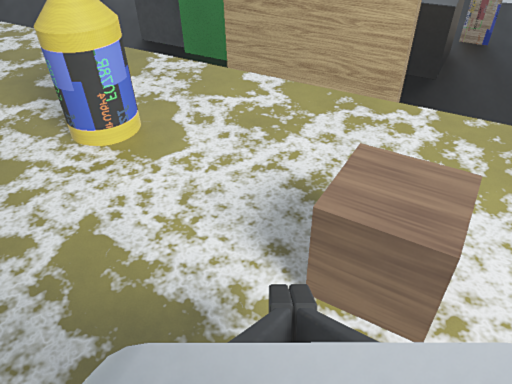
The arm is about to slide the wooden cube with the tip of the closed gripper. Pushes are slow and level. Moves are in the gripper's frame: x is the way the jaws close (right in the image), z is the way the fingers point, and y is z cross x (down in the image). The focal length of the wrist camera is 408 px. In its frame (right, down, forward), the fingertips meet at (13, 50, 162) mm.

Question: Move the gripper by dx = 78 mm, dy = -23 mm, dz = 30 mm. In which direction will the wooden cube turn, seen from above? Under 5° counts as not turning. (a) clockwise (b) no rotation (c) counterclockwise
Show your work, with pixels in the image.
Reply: The push goes from (288, 317) to (451, 246).
In the image, it goes mostly right.
The center of mass is at (389, 237). Projected to the push's height, it's at (393, 219).
The push's line passes below the center of mass.
Pushing right, below the center of mass, turns it counterclockwise.
Answer: c

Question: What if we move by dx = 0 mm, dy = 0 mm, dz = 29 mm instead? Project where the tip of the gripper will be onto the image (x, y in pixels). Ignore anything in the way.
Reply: (285, 297)

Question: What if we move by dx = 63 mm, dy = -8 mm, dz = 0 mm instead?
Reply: (447, 297)
